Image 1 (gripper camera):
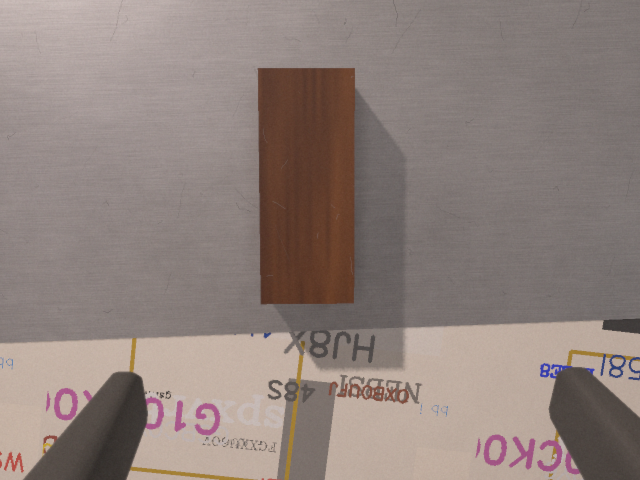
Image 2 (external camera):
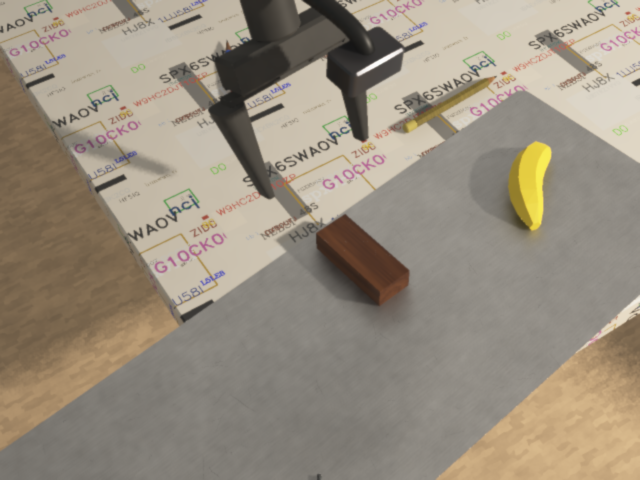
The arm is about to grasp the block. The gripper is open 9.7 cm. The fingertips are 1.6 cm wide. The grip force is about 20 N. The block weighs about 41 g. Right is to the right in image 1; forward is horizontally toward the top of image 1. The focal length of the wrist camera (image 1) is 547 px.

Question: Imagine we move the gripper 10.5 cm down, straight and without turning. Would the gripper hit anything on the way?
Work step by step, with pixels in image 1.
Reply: Path of the gripper's tip: [350, 394] to [331, 304]
Height above the table: 10.0 cm to -0.5 cm
After 9.9 cm, a finger hits the table at [209, 321].
Answer: Yes.

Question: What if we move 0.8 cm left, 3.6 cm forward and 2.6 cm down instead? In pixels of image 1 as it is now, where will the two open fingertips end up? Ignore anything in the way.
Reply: [139, 236] and [486, 235]

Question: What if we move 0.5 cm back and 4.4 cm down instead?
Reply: [187, 358] and [490, 355]
